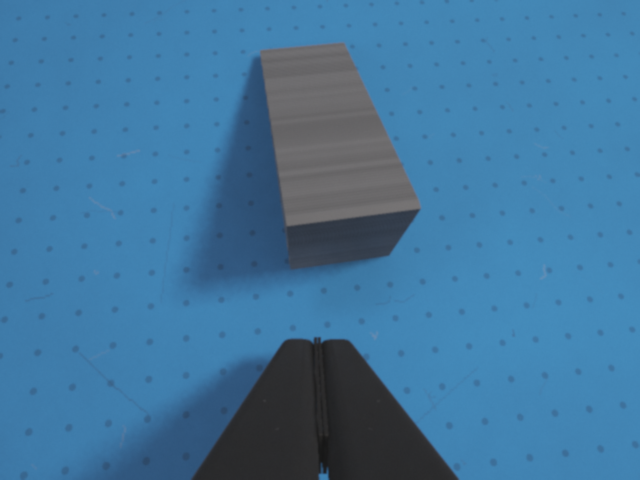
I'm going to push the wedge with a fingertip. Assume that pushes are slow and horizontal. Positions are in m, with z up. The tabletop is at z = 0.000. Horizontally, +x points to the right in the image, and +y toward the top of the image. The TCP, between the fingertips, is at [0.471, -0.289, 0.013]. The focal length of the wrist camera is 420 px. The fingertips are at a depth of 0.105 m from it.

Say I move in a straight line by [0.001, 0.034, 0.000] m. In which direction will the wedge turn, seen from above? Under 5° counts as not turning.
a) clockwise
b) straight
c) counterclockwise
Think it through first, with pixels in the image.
The push goes from [316, 351] to [320, 224].
In the image, it goes mostly up.
The center of mass is at [327, 158].
The push's line passes through the center of mass.
Pushing up, through the center of mass, slides it with almost no turn.
Answer: b
